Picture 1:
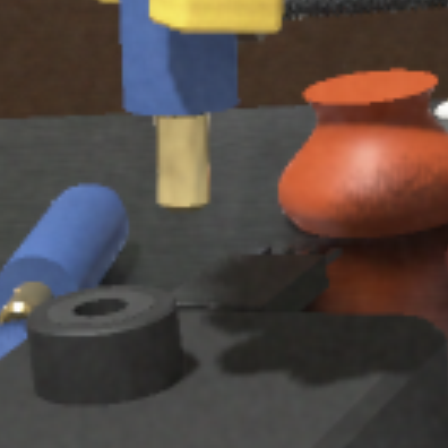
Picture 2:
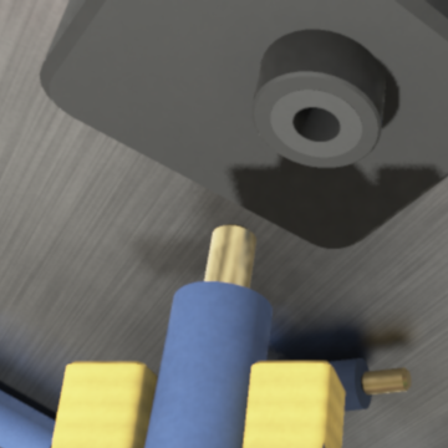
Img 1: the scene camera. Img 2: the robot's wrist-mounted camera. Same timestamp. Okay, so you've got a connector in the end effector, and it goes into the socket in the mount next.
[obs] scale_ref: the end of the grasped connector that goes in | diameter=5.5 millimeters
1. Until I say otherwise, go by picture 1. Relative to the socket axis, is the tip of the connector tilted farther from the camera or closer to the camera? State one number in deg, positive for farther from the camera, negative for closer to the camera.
-2
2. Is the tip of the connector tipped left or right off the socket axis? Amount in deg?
left, 5°
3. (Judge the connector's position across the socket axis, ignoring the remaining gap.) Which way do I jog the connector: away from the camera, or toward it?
away
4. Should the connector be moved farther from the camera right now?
Yes
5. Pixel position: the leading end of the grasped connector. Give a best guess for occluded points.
[184, 208]
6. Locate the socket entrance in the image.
[100, 307]
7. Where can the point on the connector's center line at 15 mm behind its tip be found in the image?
[179, 66]
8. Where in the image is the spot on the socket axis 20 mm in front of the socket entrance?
[77, 130]
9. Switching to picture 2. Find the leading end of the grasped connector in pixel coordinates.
[235, 232]
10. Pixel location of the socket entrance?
[316, 124]
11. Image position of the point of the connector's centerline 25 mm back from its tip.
[206, 410]
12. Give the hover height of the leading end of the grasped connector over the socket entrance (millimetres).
12 mm
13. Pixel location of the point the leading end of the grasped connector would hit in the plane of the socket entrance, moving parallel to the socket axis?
[249, 164]
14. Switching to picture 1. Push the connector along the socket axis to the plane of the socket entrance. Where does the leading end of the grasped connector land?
[197, 316]
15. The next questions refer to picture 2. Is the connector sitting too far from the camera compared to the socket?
Yes
